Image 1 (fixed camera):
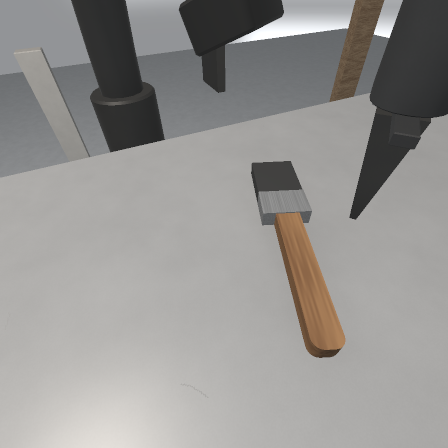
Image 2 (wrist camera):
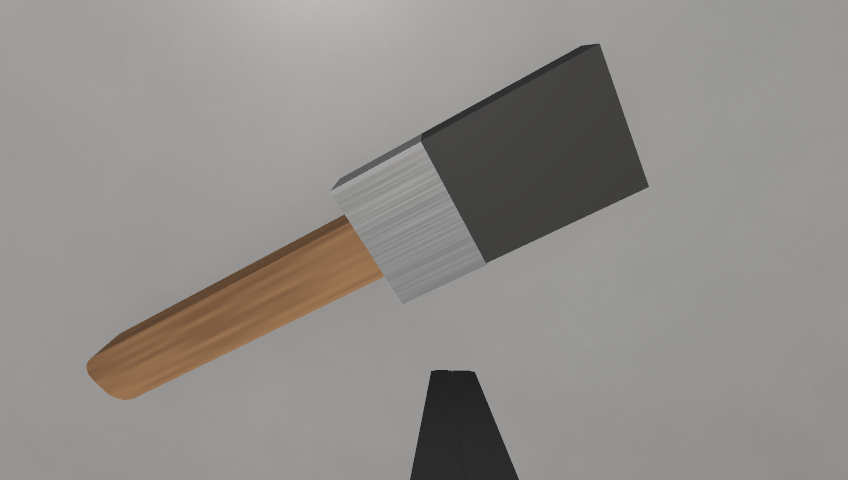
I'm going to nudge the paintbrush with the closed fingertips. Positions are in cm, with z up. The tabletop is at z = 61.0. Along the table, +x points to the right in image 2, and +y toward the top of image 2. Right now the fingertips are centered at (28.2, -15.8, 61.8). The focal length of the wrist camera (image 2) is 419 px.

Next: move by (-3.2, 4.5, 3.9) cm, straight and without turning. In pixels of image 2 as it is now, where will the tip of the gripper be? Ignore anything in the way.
(305, 324)

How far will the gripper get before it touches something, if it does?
All the way

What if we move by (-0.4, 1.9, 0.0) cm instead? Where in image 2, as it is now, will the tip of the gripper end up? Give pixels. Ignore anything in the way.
(442, 323)

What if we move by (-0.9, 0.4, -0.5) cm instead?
(424, 355)

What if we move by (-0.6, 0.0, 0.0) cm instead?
(432, 376)
